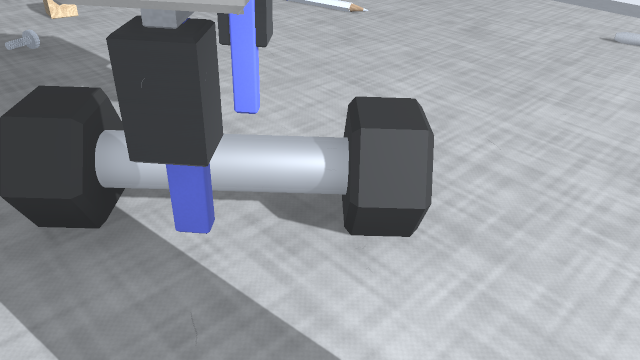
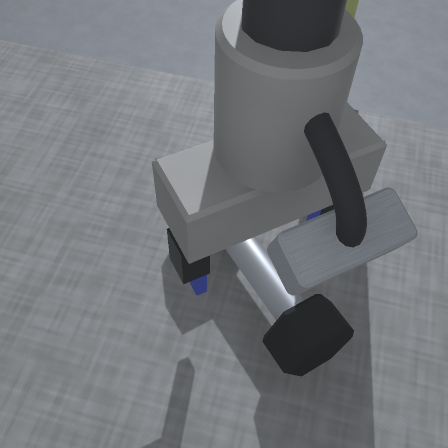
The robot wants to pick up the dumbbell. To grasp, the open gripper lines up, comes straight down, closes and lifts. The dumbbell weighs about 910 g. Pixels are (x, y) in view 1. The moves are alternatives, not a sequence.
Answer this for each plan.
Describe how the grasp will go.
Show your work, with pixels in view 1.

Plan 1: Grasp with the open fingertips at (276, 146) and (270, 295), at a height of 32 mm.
Way in: a finger hits the dumbbell at (266, 135).
Answer: A finger hits the dumbbell on the way in.

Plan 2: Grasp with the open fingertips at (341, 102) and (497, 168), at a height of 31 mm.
Way in: clear.
The fingers overlap it by 17 mm from their tips.
They meet a corner or a slope.
That's too steep for friction to hold.
Answer: It slips out as the fingers close.
